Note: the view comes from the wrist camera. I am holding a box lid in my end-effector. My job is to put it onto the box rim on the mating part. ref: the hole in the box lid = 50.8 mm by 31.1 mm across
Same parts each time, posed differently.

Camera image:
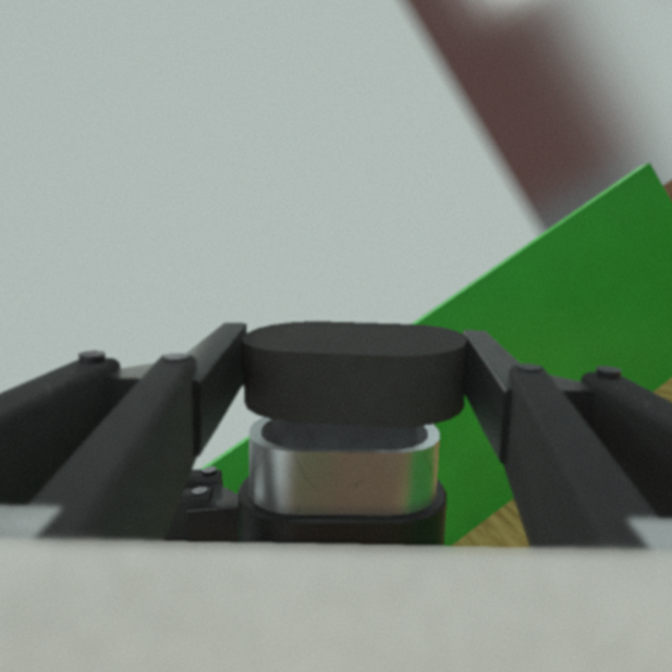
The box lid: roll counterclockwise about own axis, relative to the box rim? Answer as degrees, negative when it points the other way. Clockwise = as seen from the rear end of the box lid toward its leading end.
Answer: -11.9

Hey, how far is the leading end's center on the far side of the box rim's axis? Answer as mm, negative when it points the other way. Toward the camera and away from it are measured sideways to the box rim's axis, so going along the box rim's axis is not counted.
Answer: -3

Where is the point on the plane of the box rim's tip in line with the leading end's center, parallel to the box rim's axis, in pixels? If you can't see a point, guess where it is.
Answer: (353, 435)

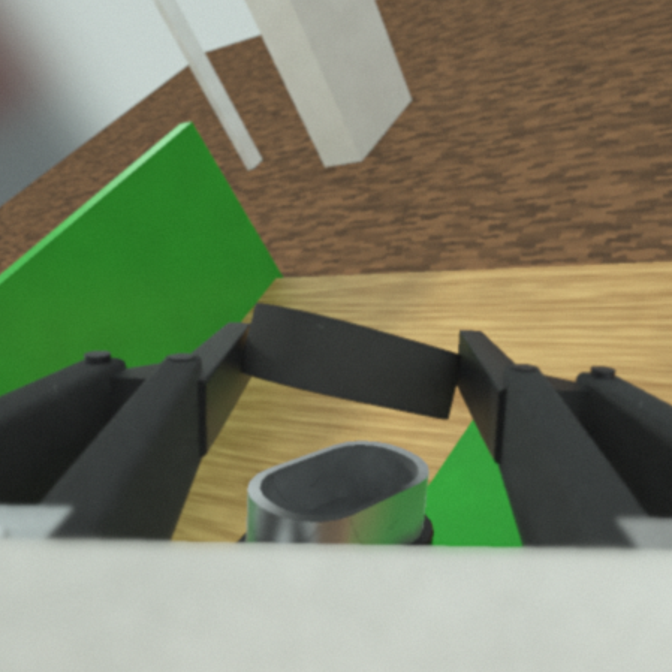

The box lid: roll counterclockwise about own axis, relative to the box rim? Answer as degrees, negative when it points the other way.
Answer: -16.2

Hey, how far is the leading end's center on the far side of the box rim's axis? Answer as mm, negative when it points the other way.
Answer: 6

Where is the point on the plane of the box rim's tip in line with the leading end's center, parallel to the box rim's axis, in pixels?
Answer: (342, 465)
